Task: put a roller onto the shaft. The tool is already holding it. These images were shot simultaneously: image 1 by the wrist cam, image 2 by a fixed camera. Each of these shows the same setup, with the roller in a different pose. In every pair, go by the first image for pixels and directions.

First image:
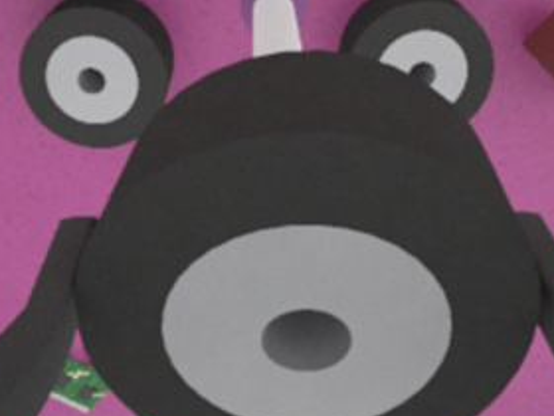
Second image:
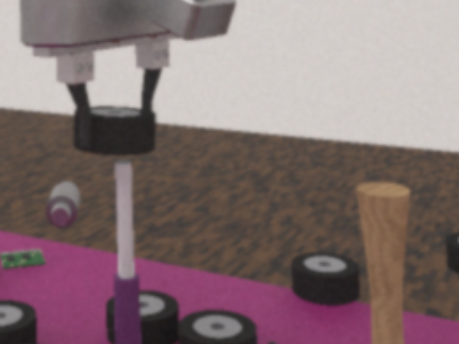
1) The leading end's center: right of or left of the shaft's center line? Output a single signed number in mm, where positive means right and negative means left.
2
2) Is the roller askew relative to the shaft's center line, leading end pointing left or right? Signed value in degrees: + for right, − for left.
4
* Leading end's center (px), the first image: [308, 227]

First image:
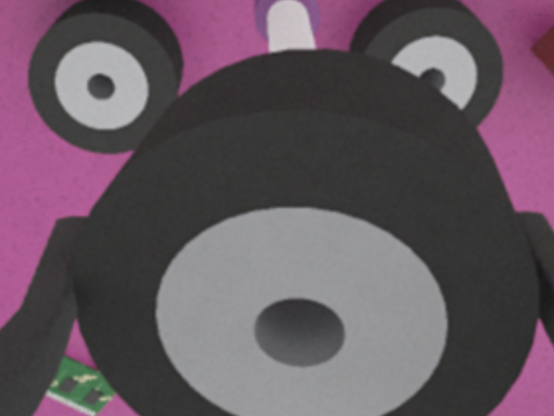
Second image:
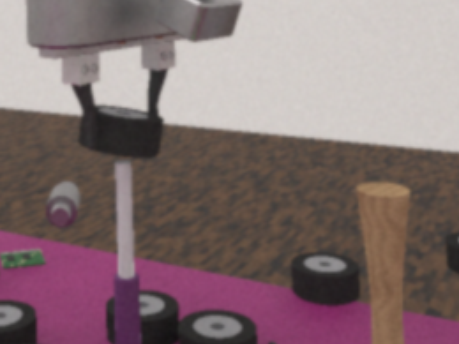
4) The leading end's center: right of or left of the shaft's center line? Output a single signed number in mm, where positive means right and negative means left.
-1
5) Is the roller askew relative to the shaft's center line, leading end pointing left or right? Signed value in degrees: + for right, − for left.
8
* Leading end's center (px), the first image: [314, 230]

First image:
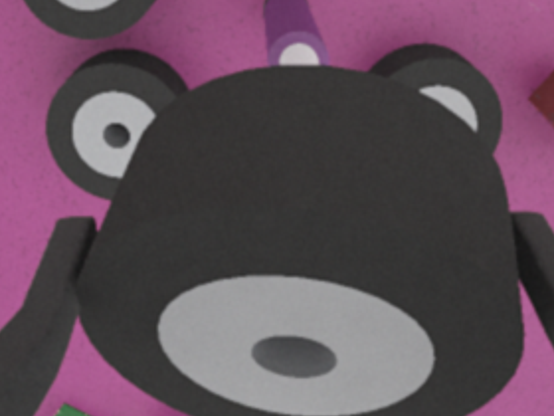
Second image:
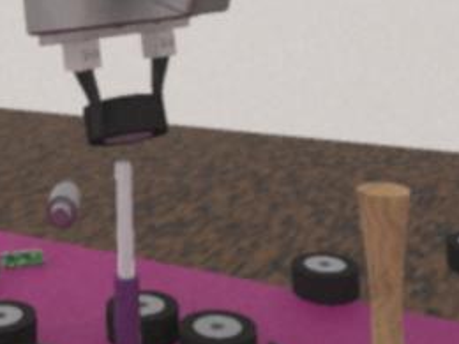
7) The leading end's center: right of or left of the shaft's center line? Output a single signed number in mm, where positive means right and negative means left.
-3
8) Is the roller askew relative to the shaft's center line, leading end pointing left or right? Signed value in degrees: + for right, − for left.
14
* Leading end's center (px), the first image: [314, 217]
